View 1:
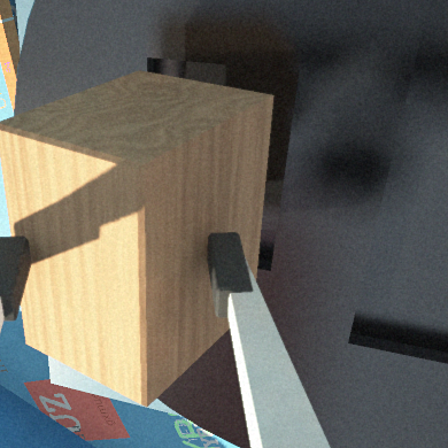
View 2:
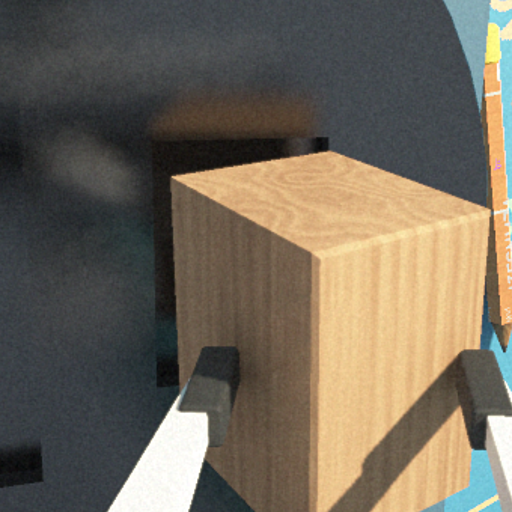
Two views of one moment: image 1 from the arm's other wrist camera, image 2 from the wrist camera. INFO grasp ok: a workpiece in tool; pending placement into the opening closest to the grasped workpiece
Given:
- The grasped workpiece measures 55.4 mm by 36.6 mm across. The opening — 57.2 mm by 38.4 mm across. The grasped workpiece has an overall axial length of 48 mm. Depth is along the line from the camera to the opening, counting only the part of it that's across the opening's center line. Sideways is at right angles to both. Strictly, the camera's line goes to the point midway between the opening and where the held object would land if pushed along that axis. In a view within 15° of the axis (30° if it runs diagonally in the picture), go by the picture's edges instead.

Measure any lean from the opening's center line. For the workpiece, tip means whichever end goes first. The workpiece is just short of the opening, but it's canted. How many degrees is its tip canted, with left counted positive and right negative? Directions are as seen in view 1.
-17.0°

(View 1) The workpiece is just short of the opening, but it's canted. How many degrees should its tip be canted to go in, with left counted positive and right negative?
+17.0°

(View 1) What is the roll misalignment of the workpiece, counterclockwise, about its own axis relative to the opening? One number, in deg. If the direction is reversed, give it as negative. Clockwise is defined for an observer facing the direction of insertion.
+1.8

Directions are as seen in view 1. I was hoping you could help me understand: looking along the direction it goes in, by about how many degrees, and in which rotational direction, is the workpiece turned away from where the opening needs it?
1.8° counterclockwise
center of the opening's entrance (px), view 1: (212, 170)
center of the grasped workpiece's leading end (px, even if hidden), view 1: (200, 190)
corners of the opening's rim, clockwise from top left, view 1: (147, 57), (299, 72), (270, 271), (144, 248)
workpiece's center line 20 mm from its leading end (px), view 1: (153, 219)
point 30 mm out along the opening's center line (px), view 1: (183, 220)
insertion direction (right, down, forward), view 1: [0.32, -0.51, 0.80]
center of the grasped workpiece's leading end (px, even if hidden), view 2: (255, 289)
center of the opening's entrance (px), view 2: (242, 263)
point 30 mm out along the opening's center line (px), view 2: (272, 318)
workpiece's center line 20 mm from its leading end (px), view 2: (308, 324)
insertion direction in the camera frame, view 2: [-0.32, -0.28, 0.90]
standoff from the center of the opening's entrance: 13.9 mm
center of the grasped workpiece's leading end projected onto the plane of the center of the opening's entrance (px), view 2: (242, 266)
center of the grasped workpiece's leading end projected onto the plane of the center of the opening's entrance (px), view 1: (212, 168)

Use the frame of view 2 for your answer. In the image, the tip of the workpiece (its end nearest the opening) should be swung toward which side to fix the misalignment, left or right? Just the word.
right

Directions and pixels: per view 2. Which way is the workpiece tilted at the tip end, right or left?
Left
